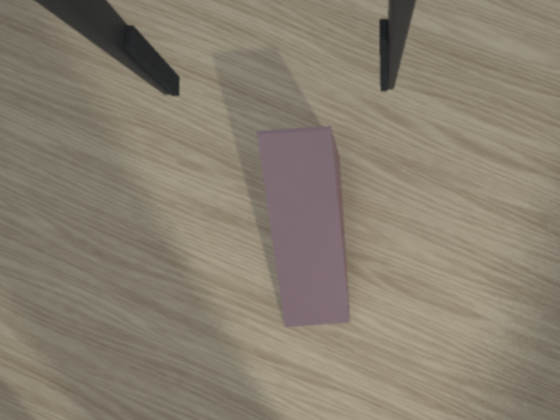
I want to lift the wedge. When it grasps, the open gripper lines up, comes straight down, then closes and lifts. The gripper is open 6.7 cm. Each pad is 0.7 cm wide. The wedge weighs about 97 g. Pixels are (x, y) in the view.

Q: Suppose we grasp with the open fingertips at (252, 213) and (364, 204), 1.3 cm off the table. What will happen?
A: It's held firmly, and lifts cleanly.
